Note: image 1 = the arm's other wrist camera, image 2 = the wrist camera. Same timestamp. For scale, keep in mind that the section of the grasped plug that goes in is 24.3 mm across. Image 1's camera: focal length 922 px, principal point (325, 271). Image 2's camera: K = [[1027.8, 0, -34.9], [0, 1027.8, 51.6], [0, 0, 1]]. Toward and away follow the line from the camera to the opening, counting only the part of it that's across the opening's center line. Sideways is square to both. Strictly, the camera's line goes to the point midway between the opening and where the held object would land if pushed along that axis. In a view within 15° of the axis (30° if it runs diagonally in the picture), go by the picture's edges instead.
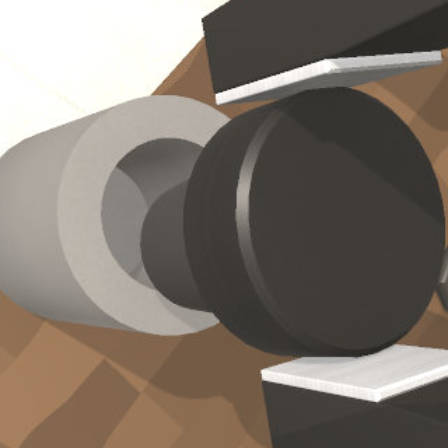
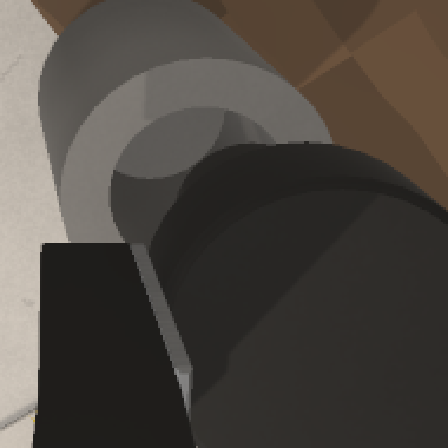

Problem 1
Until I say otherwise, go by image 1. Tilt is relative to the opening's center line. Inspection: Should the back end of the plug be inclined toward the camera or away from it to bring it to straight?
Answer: The back end should be inclined 4° toward the camera.

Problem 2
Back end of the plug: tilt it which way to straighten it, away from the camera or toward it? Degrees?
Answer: Toward the camera, 4°

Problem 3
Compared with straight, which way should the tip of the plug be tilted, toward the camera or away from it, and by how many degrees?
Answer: Away from the camera, 4°

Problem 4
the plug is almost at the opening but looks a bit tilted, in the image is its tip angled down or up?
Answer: its tip is angled down.

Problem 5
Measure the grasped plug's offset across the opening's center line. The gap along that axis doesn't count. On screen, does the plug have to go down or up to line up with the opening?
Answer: Up

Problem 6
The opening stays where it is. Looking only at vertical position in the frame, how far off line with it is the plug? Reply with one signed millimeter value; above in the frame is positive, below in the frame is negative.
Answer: -5.1 mm
